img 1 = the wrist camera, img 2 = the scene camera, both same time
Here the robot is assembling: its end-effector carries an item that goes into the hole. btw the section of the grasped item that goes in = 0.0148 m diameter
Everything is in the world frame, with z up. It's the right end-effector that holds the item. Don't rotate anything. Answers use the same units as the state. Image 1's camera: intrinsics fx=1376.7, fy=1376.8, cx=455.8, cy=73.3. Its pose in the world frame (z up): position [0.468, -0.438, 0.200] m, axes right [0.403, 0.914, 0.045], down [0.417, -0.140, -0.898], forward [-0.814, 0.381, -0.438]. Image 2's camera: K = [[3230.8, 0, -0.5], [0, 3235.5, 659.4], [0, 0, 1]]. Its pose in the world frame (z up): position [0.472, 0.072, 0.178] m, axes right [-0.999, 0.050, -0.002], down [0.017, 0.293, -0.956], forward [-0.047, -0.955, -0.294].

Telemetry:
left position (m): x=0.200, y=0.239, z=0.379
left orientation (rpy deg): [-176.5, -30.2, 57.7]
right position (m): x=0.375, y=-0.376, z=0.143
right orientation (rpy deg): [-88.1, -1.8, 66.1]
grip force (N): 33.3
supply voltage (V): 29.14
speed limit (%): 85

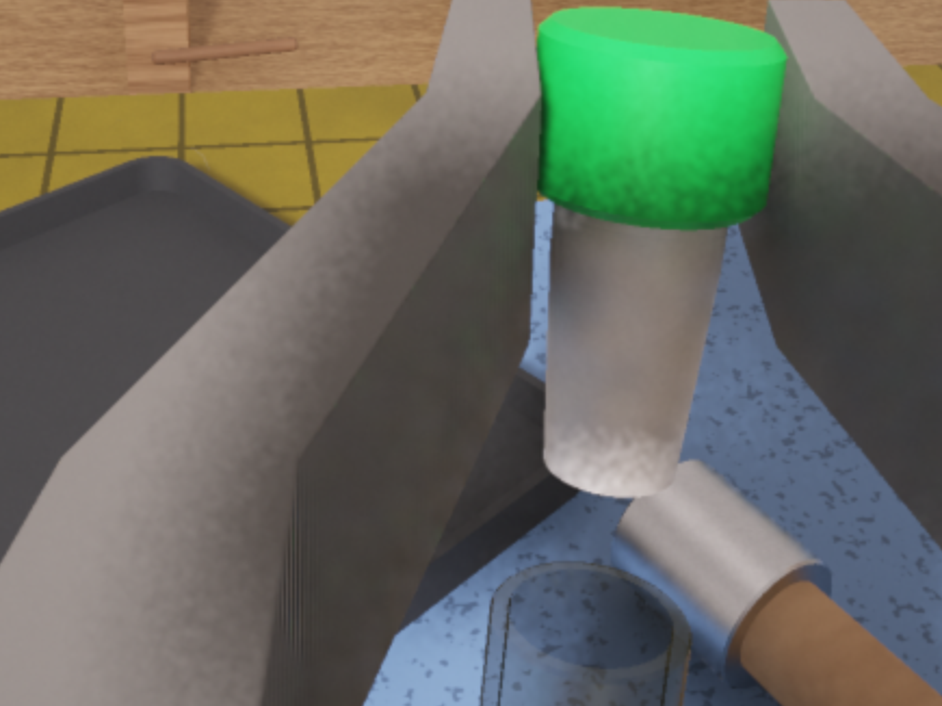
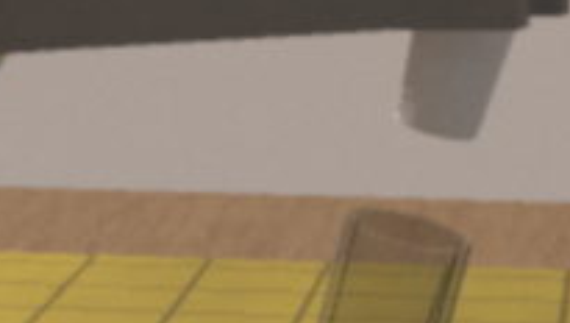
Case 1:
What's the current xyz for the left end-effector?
x=0.200, y=0.239, z=0.379
